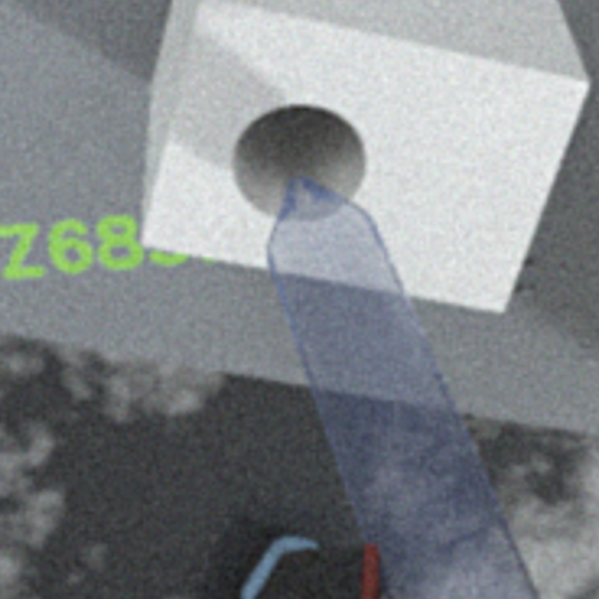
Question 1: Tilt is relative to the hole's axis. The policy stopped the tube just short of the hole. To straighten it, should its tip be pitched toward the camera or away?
Its tip should be pitched away from the camera.
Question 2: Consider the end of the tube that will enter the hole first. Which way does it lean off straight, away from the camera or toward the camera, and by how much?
Toward the camera, 5.7°
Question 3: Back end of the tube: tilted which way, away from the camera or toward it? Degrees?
Away from the camera, 5.7°
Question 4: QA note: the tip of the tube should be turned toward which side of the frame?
Right
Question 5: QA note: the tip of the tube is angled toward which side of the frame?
Left
